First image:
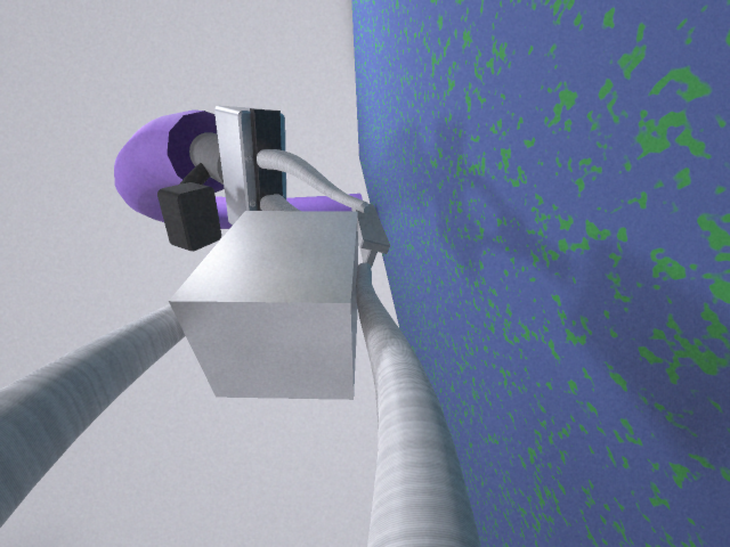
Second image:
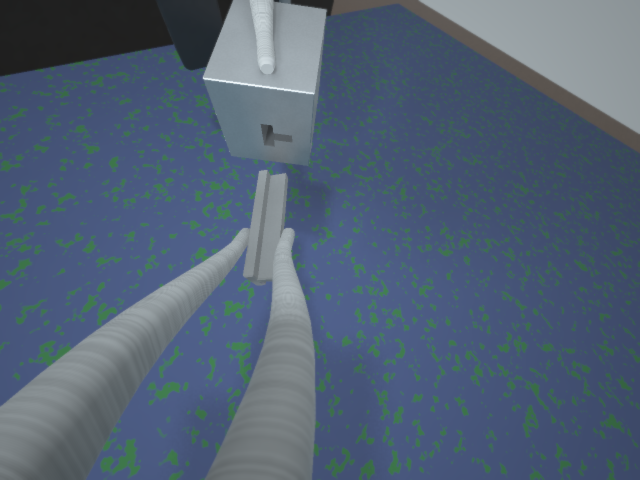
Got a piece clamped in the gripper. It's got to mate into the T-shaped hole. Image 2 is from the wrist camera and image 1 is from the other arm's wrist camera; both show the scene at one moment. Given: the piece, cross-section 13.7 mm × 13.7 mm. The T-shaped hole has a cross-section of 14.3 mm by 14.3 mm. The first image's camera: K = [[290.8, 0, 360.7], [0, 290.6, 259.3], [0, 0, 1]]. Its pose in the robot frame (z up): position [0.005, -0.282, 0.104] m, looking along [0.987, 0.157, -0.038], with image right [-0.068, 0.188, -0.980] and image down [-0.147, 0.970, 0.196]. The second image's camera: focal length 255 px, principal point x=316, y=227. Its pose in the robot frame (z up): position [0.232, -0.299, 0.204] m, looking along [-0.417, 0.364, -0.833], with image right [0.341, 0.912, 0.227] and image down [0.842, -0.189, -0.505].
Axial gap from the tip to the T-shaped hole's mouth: 5.0 mm
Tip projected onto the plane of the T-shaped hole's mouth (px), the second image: x=276, y=169
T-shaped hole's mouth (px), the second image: x=277, y=137
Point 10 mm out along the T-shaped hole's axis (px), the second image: x=273, y=153
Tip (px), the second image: x=275, y=176
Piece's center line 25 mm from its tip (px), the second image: x=271, y=213
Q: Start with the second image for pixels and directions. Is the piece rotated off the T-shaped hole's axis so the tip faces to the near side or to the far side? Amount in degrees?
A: 7° to the far side
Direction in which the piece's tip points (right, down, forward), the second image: [0.01, -0.87, 0.49]
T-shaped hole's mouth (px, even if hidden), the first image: x=315, y=264
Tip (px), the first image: x=372, y=255
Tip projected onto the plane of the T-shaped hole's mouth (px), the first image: x=372, y=261
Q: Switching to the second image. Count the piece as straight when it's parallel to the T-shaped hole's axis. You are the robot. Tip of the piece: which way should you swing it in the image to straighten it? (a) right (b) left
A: a
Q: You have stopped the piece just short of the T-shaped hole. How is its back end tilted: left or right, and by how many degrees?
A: Right, 3°
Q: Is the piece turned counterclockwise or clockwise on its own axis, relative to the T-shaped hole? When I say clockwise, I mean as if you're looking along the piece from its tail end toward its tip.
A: Counterclockwise
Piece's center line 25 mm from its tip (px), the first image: x=366, y=233
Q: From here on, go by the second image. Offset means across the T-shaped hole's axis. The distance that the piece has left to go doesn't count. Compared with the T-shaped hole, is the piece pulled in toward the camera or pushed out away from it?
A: Pushed out
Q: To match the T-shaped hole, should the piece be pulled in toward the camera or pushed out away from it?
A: Pulled in
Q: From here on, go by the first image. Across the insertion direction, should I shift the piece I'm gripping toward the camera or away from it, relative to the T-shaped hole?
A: I should shift it away from the camera.
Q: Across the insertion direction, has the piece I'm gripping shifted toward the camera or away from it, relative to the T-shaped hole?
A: It has shifted toward the camera.
